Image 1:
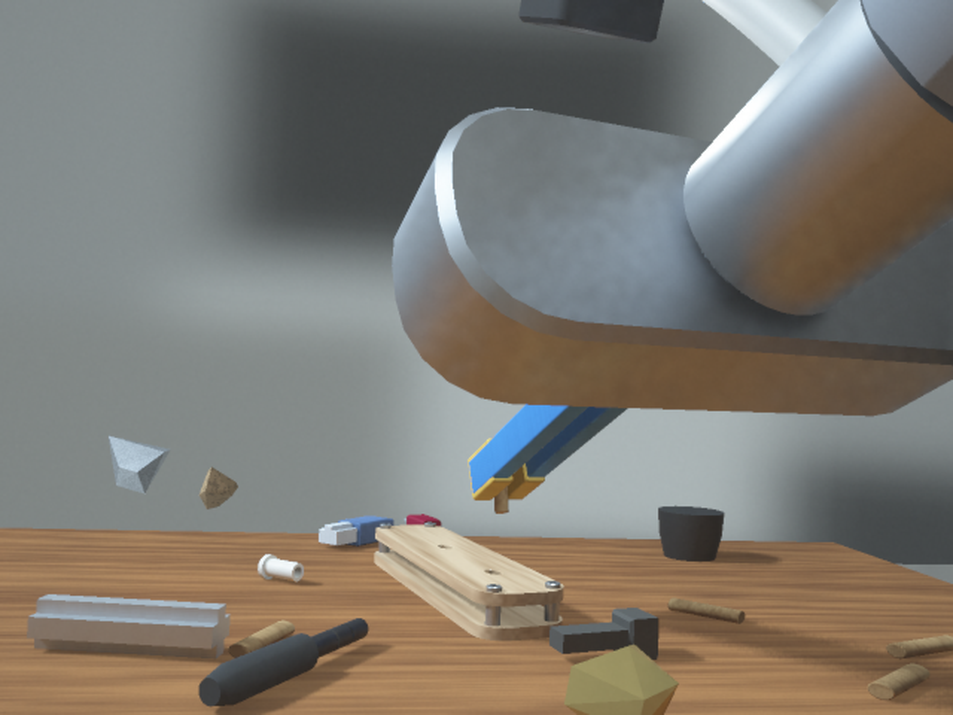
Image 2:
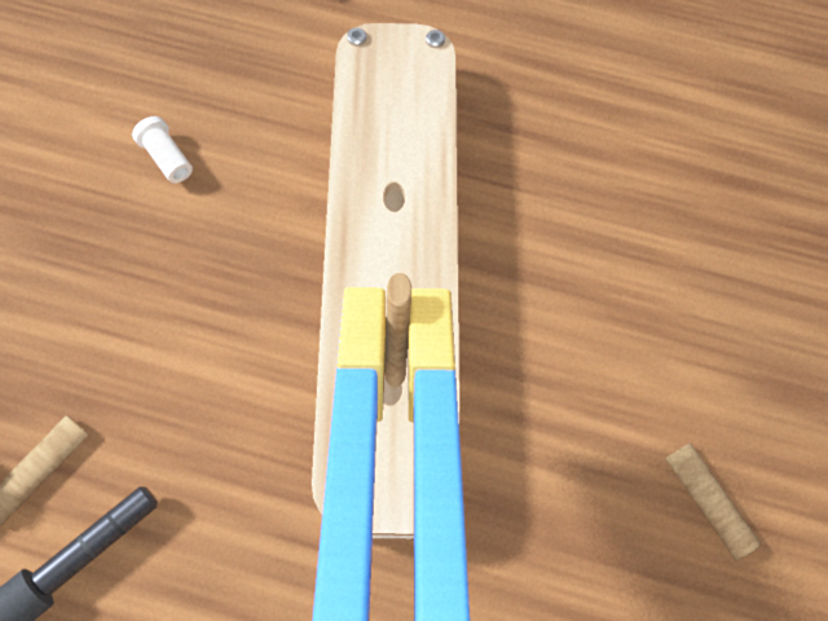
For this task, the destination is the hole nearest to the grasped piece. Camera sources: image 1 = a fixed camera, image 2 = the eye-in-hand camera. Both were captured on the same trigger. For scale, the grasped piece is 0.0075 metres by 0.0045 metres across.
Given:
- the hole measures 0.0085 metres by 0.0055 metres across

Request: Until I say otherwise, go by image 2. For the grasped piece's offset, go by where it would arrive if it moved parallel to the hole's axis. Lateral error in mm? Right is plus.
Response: 0.9 mm
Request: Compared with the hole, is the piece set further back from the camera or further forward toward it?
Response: Further forward
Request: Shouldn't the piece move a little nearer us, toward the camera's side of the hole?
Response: No
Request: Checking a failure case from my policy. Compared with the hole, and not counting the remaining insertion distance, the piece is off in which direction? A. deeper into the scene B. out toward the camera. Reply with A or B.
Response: B
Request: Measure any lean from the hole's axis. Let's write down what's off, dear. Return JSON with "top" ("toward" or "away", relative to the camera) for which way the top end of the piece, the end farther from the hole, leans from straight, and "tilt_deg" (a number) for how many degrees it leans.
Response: {"top": "away", "tilt_deg": 16}
